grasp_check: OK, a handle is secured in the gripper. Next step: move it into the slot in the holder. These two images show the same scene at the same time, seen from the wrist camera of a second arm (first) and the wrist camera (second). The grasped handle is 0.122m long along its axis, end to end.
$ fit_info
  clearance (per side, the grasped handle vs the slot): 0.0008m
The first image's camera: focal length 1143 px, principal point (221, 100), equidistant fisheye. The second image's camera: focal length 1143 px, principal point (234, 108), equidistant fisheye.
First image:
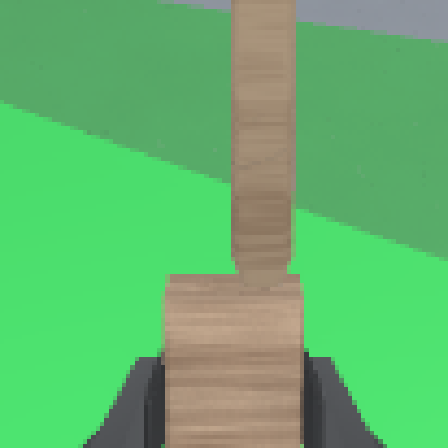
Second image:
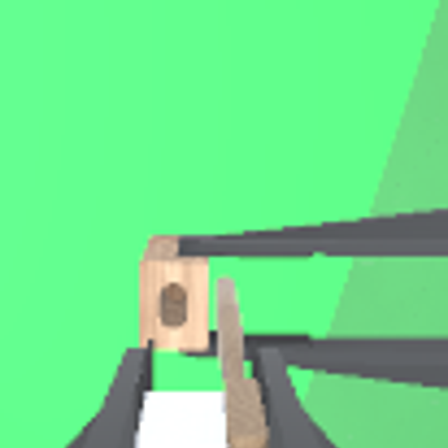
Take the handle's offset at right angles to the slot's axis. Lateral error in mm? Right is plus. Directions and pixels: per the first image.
3.6 mm

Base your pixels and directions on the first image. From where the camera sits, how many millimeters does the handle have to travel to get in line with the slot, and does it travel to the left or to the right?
3.6 mm, to the left

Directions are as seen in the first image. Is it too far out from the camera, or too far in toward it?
Too far in toward the camera, 10.5 mm.
